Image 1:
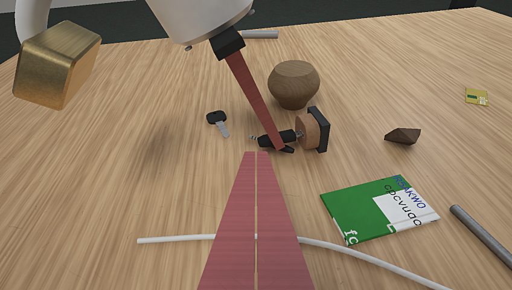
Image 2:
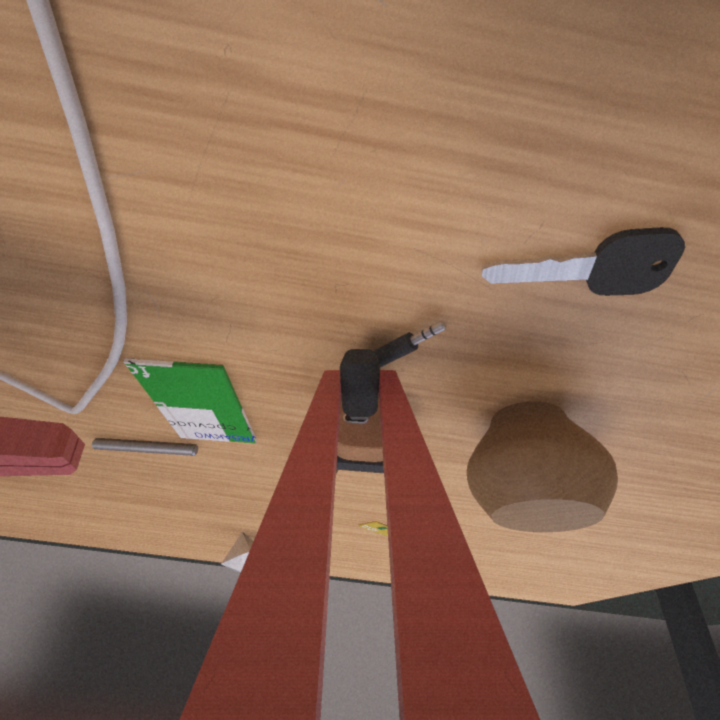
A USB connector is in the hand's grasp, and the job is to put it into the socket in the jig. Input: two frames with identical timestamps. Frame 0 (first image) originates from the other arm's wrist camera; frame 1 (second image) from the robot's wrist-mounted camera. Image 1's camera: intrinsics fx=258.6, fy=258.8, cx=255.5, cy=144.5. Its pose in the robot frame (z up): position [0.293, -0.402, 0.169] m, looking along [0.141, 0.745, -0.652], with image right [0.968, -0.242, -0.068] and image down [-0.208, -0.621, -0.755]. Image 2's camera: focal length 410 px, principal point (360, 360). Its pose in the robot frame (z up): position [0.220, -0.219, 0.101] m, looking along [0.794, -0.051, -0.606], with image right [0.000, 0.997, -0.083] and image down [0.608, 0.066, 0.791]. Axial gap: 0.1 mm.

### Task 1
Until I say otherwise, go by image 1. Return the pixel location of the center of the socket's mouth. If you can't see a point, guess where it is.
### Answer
(302, 133)
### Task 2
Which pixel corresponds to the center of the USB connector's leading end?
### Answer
(301, 133)
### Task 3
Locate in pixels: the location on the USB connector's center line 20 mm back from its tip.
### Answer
(280, 137)
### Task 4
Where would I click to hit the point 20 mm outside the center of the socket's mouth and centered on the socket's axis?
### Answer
(281, 138)
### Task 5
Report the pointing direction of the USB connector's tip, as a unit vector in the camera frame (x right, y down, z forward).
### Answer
[0.97, -0.21, 0.14]
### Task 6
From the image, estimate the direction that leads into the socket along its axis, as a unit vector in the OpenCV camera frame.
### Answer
[0.97, -0.21, 0.14]
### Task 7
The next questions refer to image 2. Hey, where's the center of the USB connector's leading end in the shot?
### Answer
(360, 417)
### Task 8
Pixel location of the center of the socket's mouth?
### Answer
(355, 418)
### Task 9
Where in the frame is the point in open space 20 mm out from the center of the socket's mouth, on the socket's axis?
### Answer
(355, 391)
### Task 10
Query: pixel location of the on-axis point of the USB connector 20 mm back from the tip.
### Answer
(360, 390)
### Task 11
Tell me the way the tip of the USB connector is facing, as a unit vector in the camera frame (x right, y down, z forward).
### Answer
[0.00, 0.61, 0.79]
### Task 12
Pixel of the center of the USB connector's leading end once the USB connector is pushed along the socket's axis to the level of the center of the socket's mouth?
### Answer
(360, 417)
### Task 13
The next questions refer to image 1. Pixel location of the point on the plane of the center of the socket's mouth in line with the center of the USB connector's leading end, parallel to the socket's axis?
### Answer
(301, 133)
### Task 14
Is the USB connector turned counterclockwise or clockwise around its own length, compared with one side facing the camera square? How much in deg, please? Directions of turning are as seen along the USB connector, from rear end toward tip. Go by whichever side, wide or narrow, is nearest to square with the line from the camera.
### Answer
Can't tell exactly from this view: somewhere between 76 deg clockwise and 24 deg clockwise. A closer look or another angle would help.
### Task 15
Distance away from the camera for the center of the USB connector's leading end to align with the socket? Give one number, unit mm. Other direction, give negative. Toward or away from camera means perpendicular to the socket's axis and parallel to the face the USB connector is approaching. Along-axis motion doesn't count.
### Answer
-2
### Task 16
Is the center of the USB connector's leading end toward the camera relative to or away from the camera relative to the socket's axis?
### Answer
Away
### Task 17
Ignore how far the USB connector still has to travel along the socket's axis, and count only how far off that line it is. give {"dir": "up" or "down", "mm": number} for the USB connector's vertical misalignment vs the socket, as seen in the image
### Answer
{"dir": "up", "mm": 1}
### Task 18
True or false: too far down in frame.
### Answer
False
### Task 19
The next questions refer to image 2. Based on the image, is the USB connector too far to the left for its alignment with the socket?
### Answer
No
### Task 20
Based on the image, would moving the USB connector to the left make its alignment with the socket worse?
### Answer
No
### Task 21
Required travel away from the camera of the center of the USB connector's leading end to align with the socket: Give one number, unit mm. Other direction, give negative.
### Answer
0
